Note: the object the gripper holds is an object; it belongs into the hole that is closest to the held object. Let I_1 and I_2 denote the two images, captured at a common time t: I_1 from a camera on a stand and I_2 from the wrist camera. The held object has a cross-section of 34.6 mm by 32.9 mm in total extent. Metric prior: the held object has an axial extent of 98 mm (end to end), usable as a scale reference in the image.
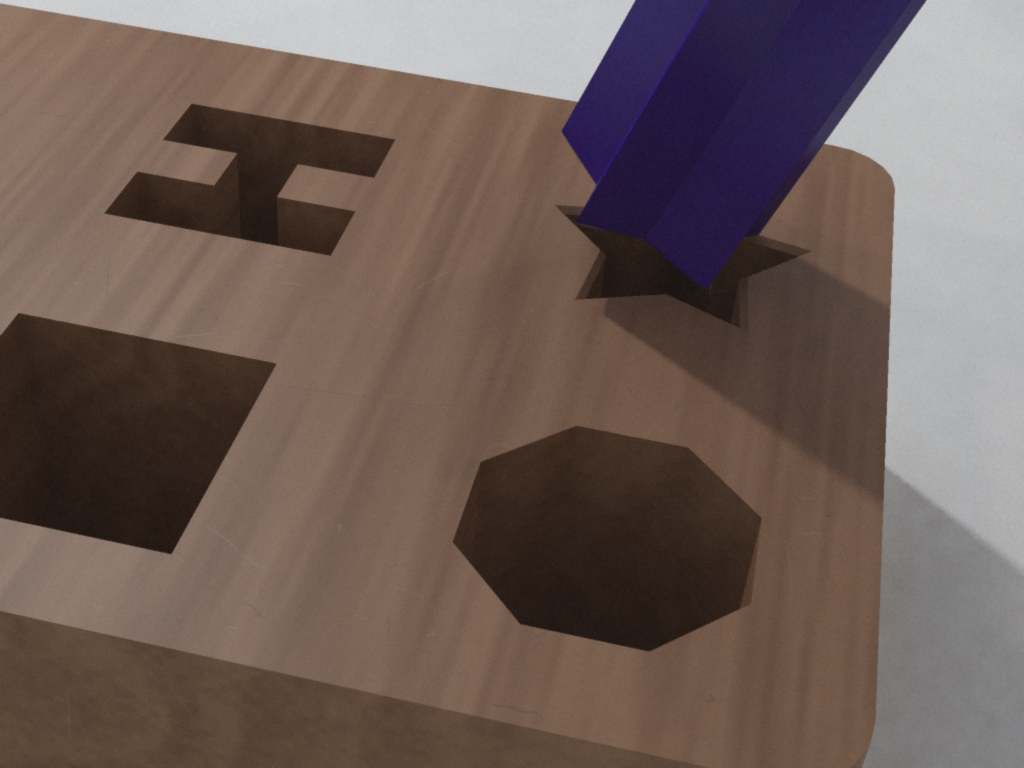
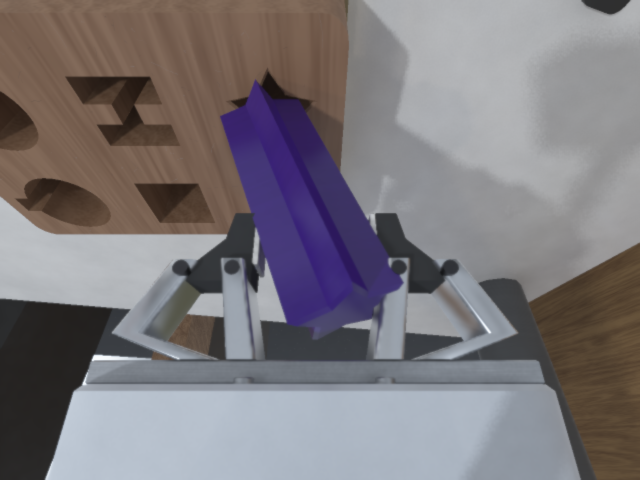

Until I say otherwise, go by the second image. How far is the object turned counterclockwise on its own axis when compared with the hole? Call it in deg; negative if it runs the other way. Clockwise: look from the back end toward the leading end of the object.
0

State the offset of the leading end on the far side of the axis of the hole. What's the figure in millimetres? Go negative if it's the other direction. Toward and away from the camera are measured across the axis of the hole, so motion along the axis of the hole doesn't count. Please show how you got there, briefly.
The second image: leading end at (261, 117), hole at (273, 114)
The first image: leading end at (652, 208), hole at (676, 250)
Let g be the gap along the axis, d the offset away from the second image's camera, and s the offset to the right in the second image
s ≈ -5.2 mm
In the second image it looks 2.3 mm out along the axis: 0.56 g + 0.82 d + 0.02 s = 2.3
In the first image it looks 5.7 mm out along the axis: 0.83 g - 0.53 d - 0.16 s = 5.7
Solving: g = 5.4 mm, d = -0.7 mm
=> -0.7

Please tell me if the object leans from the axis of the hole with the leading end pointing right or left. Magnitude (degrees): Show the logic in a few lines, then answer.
Leading end at (261, 117)
50 mm back along its center line: (296, 196)
If it were straight, that would be at (246, 201)
The difference has a component of 47.9 px right
At about 2.82 px/mm, that's 47.9 / 2.82 = 17.0 mm
Its back end leans asin(17.0 / 50) = 20° that way, so its leading end points left
=> Left, 20 degrees

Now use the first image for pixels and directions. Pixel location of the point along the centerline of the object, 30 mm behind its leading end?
(752, 51)

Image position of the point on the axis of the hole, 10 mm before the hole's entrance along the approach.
(685, 194)

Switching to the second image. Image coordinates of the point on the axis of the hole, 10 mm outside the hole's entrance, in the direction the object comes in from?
(271, 128)

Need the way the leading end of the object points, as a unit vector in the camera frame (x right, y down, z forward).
[-0.35, -0.77, 0.53]

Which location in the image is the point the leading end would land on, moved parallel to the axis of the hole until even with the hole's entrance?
(262, 110)

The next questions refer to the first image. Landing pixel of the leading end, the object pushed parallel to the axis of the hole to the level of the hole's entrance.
(647, 237)

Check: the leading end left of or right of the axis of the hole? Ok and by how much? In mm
Left, 4.7 mm

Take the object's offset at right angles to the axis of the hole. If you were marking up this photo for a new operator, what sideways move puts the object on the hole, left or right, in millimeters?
Right, 4.7 mm
